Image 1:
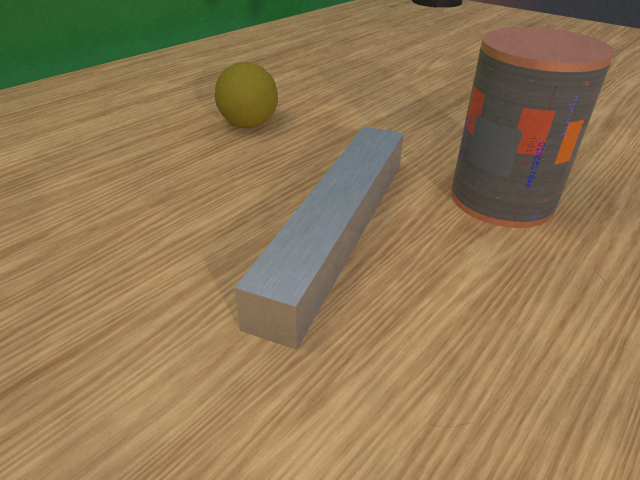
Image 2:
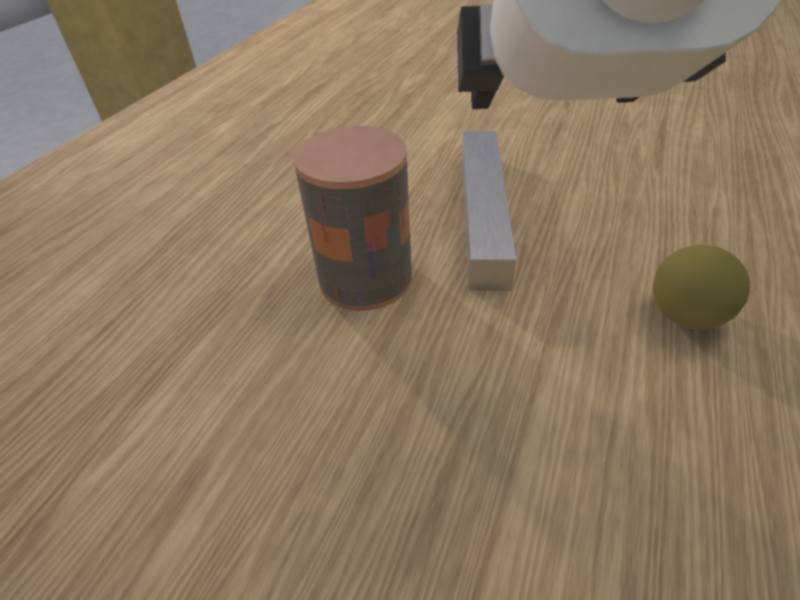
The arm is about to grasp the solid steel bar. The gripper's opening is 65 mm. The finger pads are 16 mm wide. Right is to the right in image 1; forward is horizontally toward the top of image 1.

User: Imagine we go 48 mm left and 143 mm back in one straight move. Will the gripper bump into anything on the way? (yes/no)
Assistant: no
